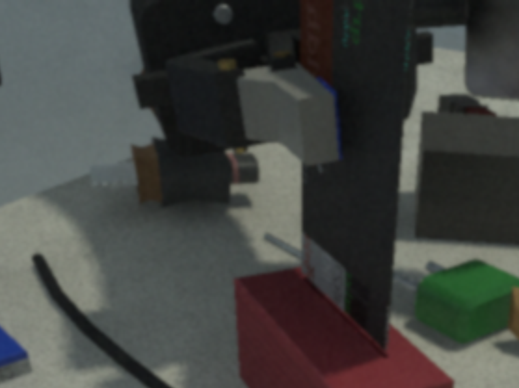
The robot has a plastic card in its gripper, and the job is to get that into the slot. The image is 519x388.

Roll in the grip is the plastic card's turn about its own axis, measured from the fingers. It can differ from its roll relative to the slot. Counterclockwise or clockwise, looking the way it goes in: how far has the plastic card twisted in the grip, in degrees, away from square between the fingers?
counterclockwise, 10 degrees
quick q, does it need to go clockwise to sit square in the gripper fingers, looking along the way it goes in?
yes
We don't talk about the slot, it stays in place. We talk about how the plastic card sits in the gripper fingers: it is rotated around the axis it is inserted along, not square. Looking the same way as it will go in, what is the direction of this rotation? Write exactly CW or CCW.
CCW
